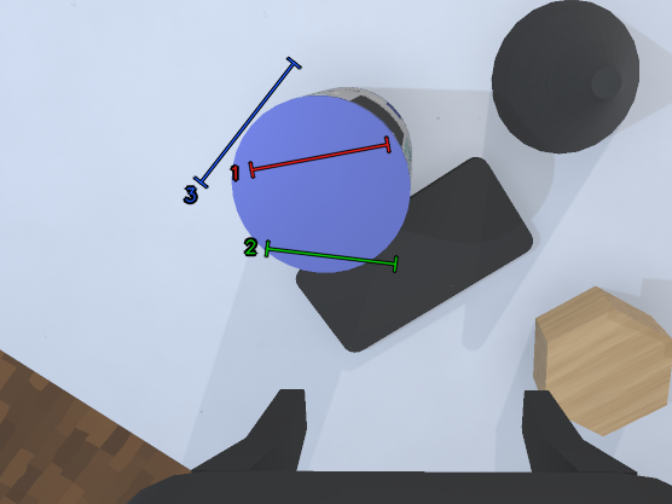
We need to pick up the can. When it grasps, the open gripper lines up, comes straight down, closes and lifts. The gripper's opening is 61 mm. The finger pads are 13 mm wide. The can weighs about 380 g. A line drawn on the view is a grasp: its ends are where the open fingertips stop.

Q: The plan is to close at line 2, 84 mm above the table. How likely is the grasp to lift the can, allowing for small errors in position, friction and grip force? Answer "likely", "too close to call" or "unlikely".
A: unlikely
